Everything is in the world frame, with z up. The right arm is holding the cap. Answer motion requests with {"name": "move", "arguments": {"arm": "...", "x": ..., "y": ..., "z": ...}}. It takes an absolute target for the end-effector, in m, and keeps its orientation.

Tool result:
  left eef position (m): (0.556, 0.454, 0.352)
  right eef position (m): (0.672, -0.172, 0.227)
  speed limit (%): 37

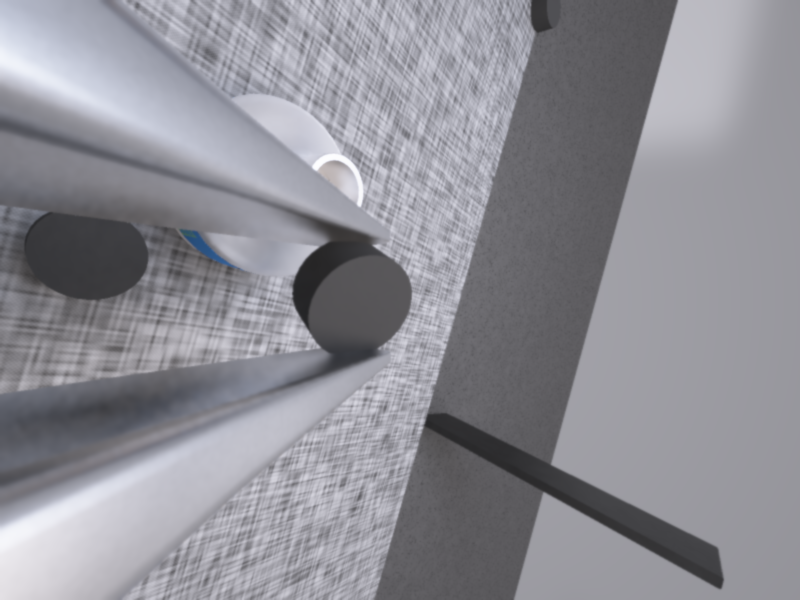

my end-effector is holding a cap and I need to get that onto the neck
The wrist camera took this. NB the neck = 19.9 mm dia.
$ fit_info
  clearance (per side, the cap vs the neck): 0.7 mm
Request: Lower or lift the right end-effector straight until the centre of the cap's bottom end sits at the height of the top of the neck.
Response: {"name": "move", "arguments": {"arm": "right", "x": 0.672, "y": -0.172, "z": 0.213}}
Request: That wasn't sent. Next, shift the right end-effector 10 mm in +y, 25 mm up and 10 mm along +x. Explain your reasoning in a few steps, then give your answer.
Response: Now at (0.672, -0.172, 0.227)
Move by (0.010, 0.010, 0.025)
x: 0.672 + 0.010 = 0.682
y: -0.172 + 0.010 = -0.162
z: 0.227 + 0.025 = 0.252
Answer: {"name": "move", "arguments": {"arm": "right", "x": 0.682, "y": -0.162, "z": 0.252}}
